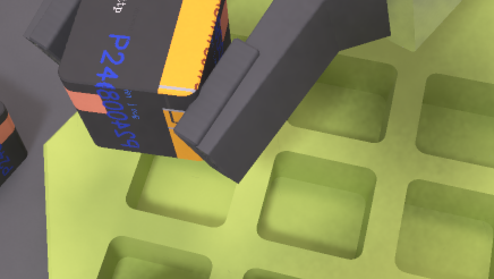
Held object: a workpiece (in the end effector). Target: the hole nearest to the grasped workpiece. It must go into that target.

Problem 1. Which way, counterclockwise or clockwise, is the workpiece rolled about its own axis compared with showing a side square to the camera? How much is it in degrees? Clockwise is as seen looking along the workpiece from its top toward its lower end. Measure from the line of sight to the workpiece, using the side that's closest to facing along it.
Clockwise, 27.9°
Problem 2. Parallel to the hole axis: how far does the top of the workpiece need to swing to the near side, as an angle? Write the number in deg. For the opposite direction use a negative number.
-2.5
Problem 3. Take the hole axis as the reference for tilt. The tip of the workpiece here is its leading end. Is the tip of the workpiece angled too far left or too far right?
Too far right
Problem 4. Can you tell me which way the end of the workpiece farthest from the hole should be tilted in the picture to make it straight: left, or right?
Right
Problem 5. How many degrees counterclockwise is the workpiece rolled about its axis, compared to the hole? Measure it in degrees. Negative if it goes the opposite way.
2.4
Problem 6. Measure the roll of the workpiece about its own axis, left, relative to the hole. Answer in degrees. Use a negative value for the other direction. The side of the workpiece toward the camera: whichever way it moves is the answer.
-2.4
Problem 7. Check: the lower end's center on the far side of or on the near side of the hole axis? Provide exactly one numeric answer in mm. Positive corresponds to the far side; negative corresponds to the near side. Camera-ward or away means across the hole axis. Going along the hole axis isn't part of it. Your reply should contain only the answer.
-3.8
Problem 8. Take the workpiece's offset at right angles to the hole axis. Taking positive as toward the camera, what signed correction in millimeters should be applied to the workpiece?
-3.8 mm
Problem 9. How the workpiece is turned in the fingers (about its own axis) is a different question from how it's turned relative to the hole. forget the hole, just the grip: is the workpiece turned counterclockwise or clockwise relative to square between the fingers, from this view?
counterclockwise
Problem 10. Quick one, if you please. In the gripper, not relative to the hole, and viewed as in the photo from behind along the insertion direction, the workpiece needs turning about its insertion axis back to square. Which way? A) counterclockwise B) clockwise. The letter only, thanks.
B
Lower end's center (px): (163, 101)
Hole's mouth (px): (186, 173)
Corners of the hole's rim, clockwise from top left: (152, 121), (248, 142), (223, 230), (122, 206)
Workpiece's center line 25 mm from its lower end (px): (143, 33)
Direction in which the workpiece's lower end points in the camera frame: [0.13, 0.32, 0.94]
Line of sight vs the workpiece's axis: 35.5°
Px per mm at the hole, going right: 3.2
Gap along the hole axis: 42.0 mm
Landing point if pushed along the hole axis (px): (174, 185)
